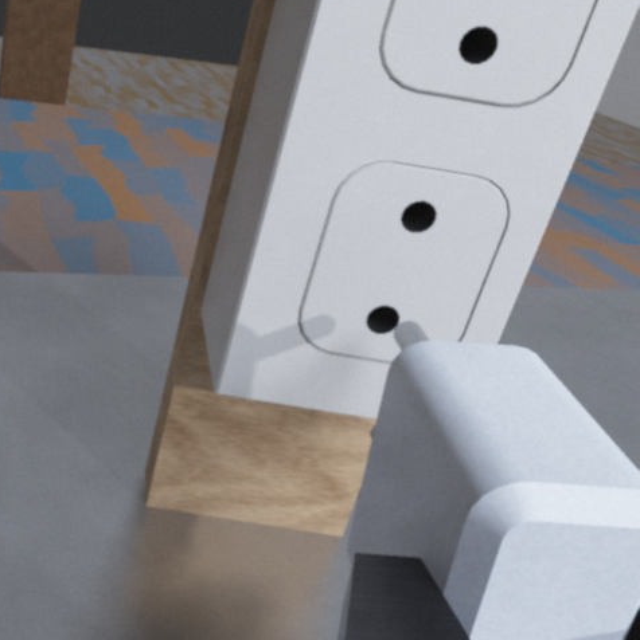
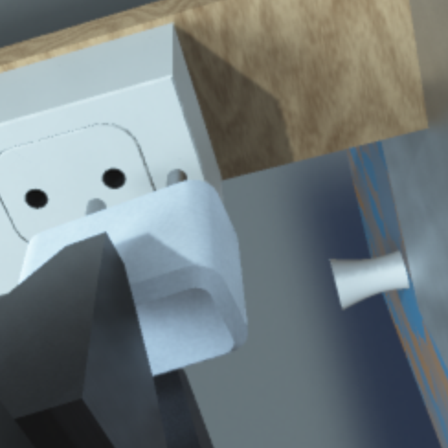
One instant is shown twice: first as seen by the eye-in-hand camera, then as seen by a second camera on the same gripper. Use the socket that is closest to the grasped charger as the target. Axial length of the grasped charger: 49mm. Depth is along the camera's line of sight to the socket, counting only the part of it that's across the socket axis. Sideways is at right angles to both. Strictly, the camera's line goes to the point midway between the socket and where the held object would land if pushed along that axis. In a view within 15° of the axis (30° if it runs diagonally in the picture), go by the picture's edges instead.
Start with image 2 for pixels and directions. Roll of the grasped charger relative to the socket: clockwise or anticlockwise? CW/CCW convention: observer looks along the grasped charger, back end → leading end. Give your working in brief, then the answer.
Across its leading end, its midline runs from (88, 208) to (186, 173)
Matched to the socket, that would run from (85, 204) to (187, 178)
So it's rolled about 6° anticlockwise
Answer: anticlockwise
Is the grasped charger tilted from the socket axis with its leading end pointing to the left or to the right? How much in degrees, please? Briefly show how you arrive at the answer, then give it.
Leading end at (136, 191)
30 mm back along its center line: (130, 276)
If it were straight, that would be at (130, 276)
The difference has a component of 0.0 px to the right
At about 5.39 px/mm, that's 0.0 / 5.39 = 0.0 mm
Its back end leans asin(0.0 / 30) = 0° that way
Answer: 0°
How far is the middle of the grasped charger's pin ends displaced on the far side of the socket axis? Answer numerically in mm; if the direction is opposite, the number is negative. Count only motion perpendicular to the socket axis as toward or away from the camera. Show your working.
Image 2: leading end at (136, 191), socket at (74, 188)
Image 1: leading end at (394, 382), socket at (400, 270)
Let g be the gap along the axis, d the offset away from image 2's camera, and s the offset to the right in image 2
s ≈ 13.6 mm
In image 2 it looks -2.0 mm out along the axis: 0.53 g + 0.84 d - 0.06 s = -2.0
In image 1 it looks 14.5 mm out along the axis: 0.52 g - 0.82 d + 0.25 s = 14.5
Solving: g = 9.6 mm, d = -7.5 mm
Answer: -7.5
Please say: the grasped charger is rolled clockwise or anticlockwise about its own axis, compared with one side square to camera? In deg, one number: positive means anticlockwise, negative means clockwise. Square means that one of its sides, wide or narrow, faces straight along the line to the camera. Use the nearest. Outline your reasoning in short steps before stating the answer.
Across its leading end, its midline runs from (88, 208) to (186, 173)
Square to the camera, that would run from (82, 187) to (189, 195)
So it's rolled about 28° anticlockwise
Answer: 28
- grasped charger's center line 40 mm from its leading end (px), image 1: (500, 581)
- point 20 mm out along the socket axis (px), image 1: (444, 331)
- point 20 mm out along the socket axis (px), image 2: (65, 238)
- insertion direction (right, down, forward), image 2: [0.02, -0.54, 0.84]
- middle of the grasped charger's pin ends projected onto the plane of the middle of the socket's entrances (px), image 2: (138, 168)
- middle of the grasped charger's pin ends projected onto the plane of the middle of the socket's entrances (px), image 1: (377, 351)
